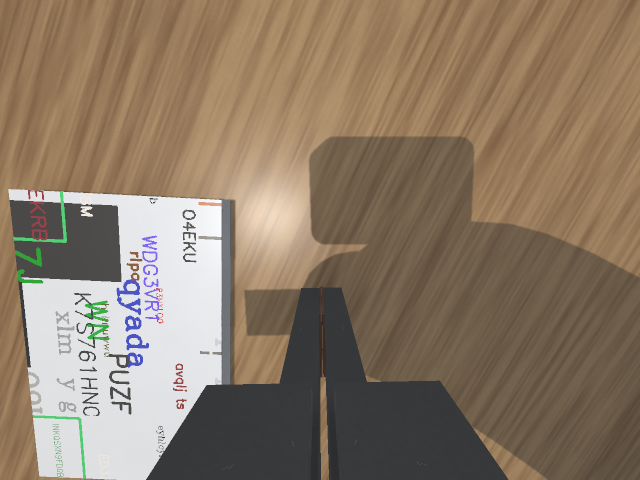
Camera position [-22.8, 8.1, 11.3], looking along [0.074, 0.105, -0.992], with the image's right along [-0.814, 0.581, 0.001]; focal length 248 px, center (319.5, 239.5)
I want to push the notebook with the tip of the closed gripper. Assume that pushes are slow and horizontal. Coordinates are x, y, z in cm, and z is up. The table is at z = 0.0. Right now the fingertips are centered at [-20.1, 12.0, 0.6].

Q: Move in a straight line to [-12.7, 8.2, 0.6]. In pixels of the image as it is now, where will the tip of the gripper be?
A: [143, 337]

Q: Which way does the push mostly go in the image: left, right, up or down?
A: left

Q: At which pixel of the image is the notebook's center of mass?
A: [133, 341]

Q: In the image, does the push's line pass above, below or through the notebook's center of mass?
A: Through it

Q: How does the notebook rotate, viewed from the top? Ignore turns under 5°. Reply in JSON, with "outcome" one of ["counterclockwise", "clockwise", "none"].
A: {"outcome": "none"}
